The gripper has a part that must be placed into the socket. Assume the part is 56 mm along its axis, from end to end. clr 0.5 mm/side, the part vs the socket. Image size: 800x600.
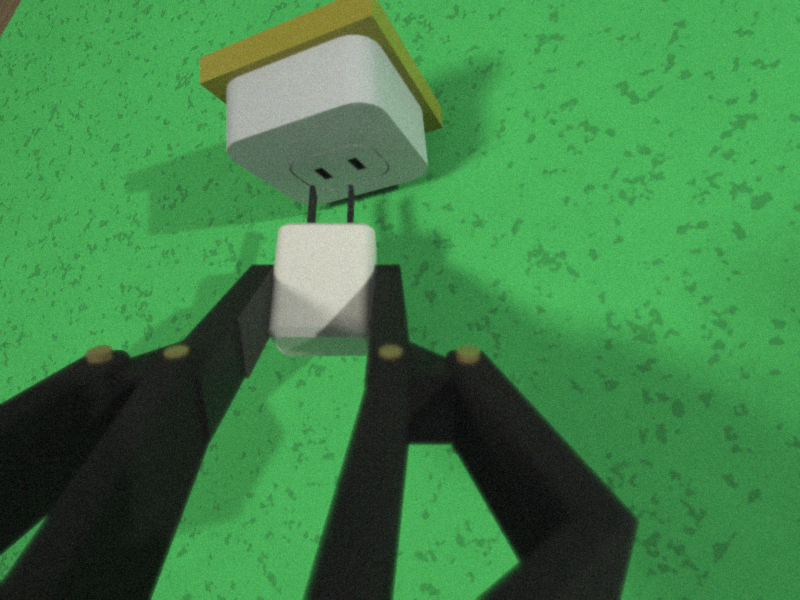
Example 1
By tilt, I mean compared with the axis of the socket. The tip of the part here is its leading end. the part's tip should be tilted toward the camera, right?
yes

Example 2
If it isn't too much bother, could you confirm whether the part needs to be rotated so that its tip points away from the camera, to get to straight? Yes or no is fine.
No

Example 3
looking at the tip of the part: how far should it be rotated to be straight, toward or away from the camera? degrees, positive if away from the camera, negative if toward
-10°

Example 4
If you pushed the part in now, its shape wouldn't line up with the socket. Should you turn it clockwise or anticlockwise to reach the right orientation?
Turn it anticlockwise.

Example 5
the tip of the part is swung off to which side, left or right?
right

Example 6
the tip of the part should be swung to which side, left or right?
left

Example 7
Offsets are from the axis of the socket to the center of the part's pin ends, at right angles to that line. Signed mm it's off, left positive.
3 mm

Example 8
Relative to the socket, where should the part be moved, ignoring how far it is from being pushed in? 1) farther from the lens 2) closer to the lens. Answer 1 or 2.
2

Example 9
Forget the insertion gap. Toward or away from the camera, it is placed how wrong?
Too far away from the camera

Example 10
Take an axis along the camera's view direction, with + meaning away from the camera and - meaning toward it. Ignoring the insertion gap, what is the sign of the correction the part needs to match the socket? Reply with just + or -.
-
